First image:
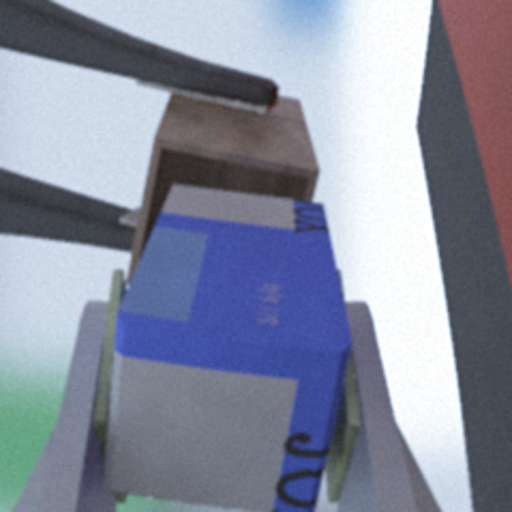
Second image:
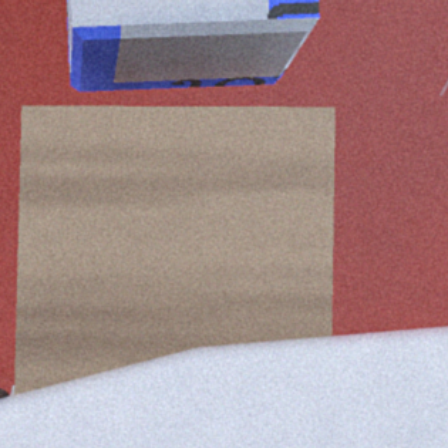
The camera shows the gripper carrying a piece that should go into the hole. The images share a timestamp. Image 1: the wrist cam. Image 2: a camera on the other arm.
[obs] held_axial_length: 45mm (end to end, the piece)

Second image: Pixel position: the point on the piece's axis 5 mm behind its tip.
(183, 11)

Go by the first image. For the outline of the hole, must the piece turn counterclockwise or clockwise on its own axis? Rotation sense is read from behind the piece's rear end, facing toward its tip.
clockwise

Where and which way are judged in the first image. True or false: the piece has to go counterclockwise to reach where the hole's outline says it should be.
False.

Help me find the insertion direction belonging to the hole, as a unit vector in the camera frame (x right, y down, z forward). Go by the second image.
[-0.02, 1.00, -0.05]

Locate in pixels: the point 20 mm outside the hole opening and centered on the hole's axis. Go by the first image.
(216, 290)

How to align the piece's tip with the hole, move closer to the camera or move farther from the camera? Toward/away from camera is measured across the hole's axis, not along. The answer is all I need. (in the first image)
closer

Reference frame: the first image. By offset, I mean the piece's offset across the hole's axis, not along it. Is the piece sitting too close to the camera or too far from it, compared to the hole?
Too far

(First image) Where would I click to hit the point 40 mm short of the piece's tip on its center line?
(223, 403)

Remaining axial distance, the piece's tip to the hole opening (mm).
8.6 mm

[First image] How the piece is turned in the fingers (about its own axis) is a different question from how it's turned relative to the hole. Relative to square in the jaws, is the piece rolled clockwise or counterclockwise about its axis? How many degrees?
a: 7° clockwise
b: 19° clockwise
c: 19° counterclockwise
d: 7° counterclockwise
a

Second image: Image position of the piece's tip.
(185, 63)

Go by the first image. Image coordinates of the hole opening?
(220, 231)

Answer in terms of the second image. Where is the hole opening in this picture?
(178, 144)

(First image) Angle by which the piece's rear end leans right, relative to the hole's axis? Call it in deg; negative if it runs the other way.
-2

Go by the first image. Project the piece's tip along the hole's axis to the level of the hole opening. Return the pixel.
(239, 237)

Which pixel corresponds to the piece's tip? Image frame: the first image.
(239, 261)

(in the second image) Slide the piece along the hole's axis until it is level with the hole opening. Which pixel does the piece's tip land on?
(183, 152)

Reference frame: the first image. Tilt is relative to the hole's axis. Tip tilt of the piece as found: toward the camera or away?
As found, the tip is tilted 4° away from the camera.

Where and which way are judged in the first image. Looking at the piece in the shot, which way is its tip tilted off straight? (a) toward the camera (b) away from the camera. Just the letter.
b

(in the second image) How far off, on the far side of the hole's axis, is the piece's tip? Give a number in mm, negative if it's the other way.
3.3

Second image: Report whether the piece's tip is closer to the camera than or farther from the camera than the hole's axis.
farther
